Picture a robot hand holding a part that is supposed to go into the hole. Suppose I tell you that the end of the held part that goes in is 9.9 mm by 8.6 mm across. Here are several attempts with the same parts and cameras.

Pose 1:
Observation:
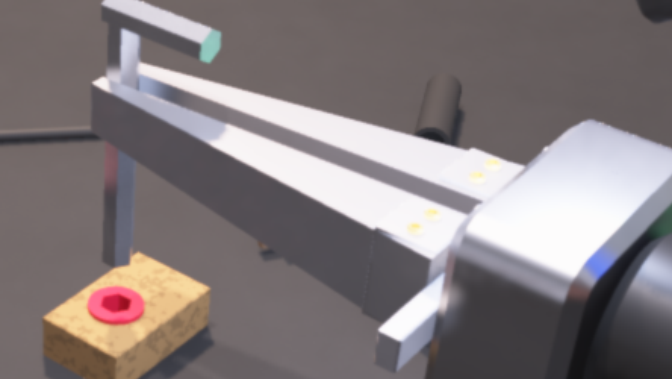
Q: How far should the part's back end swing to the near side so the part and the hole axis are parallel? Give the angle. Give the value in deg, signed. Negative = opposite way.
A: 0
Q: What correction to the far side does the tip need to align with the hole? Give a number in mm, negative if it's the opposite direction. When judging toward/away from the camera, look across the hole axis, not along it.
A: 0.0
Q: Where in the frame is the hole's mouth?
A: (116, 303)
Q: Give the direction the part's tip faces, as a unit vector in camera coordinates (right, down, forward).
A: [-0.02, 0.82, 0.57]
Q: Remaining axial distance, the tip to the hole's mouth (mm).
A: 16.4 mm

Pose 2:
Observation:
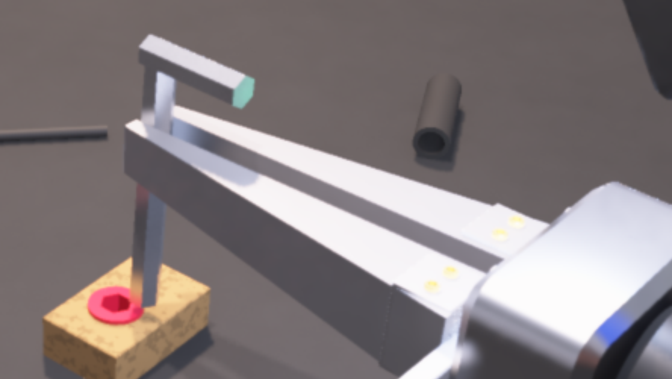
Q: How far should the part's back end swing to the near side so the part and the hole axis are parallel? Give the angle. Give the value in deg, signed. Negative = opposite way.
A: 2
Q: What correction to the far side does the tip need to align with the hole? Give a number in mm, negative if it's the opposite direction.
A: 2.5
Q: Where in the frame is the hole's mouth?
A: (116, 303)
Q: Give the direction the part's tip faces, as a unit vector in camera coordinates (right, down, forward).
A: [-0.04, 0.84, 0.54]
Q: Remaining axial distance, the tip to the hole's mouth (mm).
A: 3.2 mm
